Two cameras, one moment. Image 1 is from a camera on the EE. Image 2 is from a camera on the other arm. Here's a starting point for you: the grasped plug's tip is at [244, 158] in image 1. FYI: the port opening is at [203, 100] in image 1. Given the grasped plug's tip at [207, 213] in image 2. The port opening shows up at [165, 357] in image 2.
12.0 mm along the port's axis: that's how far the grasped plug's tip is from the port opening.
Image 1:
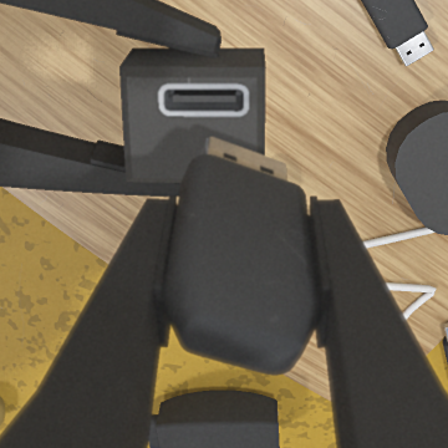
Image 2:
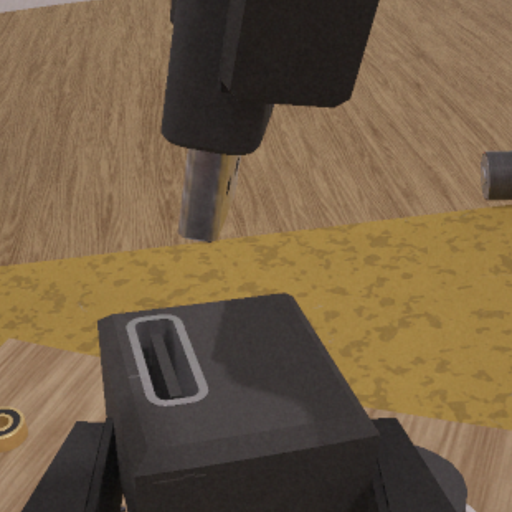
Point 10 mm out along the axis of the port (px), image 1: [199, 119]
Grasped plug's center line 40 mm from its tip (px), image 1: [241, 334]
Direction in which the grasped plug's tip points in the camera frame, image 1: [-0.02, -0.38, 0.92]
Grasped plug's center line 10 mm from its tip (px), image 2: [220, 122]
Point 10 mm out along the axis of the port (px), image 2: [161, 270]
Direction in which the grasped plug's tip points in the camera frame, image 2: [-0.15, 0.90, 0.40]
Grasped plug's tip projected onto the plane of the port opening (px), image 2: [208, 313]
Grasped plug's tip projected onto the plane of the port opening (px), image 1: [244, 132]

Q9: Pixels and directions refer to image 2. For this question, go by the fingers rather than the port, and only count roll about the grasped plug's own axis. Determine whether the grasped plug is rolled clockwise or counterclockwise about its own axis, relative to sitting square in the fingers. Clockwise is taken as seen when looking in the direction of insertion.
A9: Clockwise

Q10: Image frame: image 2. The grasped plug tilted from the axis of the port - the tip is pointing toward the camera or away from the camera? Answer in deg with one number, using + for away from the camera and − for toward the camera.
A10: -1

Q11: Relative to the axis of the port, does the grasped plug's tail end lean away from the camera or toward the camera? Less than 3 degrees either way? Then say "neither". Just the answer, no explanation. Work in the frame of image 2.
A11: neither

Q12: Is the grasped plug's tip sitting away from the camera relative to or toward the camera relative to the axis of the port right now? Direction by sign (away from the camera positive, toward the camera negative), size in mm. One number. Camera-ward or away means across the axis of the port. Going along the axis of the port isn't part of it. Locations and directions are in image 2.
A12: 8.4

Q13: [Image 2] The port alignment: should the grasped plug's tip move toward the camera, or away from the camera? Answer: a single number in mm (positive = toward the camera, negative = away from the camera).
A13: 8.4

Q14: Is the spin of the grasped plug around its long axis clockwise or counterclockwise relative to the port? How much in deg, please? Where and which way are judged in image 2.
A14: Clockwise, 22 degrees

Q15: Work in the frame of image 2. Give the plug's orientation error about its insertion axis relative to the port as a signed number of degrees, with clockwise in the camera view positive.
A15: 22°

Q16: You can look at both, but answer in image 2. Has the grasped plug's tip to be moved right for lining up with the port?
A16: No
